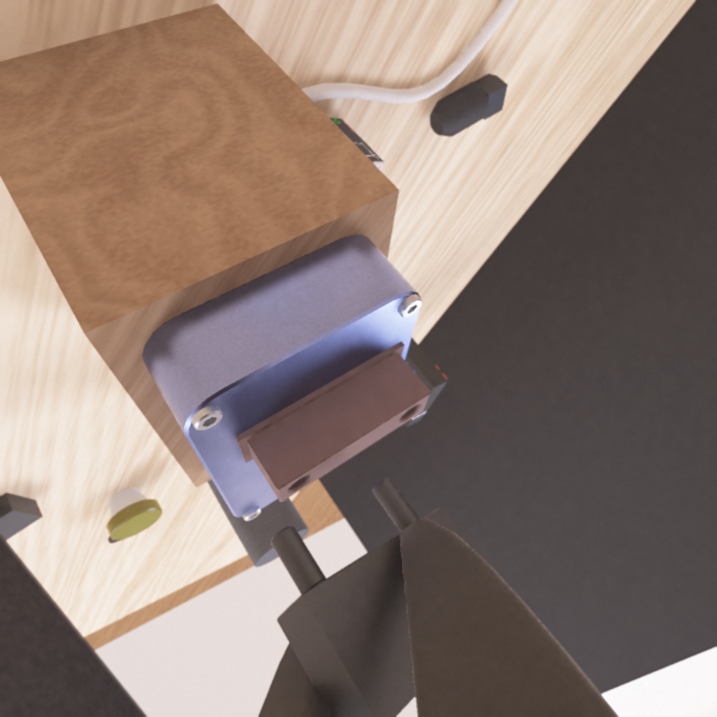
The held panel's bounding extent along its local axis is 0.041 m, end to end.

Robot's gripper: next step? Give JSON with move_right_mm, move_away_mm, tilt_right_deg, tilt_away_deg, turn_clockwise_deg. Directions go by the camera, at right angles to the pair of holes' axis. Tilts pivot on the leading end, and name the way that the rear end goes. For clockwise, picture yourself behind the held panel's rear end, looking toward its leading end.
{"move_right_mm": 12.7, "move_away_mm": 3.4, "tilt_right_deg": 0, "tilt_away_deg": 0, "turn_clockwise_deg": -32}

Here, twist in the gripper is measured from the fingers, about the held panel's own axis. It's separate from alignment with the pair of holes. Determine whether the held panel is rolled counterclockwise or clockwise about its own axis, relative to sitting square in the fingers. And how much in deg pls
counterclockwise, 25°
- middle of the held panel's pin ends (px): (336, 505)
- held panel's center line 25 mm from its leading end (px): (397, 597)
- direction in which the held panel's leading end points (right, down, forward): [-0.57, -0.74, 0.36]
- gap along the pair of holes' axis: 9.7 mm
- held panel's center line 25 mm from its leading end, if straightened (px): (397, 597)
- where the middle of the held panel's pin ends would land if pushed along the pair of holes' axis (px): (314, 473)
